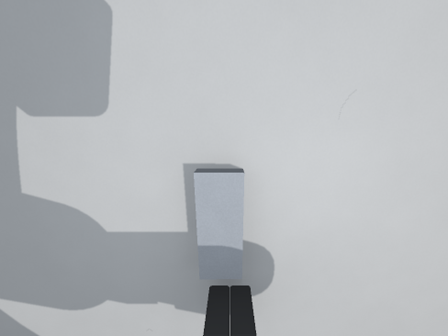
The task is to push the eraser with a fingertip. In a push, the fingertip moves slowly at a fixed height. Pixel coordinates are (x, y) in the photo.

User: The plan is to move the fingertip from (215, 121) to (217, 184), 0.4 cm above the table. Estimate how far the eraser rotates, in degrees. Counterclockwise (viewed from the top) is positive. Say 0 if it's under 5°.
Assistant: 0

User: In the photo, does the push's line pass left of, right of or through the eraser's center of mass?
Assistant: Through it

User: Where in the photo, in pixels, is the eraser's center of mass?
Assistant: (220, 225)

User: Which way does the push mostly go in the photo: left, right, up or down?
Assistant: down
